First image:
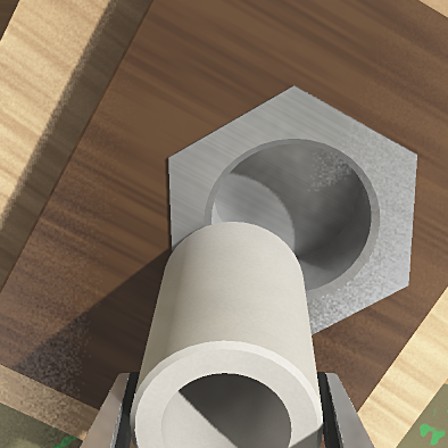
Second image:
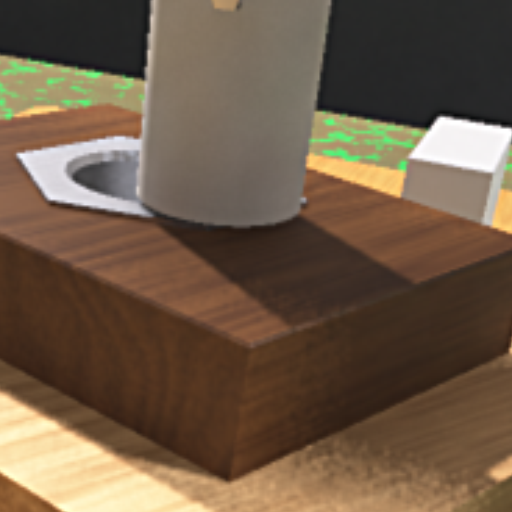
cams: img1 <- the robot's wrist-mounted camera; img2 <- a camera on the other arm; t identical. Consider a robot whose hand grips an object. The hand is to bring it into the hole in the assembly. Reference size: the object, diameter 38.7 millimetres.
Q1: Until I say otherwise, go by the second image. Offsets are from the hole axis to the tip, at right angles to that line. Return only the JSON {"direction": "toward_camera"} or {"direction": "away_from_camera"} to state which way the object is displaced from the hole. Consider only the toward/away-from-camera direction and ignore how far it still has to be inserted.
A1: {"direction": "toward_camera"}

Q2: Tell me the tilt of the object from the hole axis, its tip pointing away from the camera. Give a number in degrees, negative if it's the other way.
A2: 1.2

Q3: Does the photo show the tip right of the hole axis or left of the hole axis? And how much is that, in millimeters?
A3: 15.0 mm right

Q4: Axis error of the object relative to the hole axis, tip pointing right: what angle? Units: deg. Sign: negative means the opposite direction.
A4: 1.0
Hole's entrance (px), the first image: [291, 223]
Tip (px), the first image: [233, 287]
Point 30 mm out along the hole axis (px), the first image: [300, 270]
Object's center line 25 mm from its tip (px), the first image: [230, 332]
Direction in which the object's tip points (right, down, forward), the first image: [0.02, -0.32, 0.95]
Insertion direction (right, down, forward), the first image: [0.00, -0.33, 0.94]
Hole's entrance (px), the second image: [158, 176]
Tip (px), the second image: [218, 197]
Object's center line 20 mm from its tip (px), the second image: [228, 113]
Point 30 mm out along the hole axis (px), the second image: [171, 54]
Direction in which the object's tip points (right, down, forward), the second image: [-0.07, 0.88, 0.48]
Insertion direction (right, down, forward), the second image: [-0.09, 0.88, 0.46]
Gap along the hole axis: 1.9 mm
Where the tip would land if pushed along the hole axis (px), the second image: [217, 205]
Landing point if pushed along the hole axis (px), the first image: [233, 284]
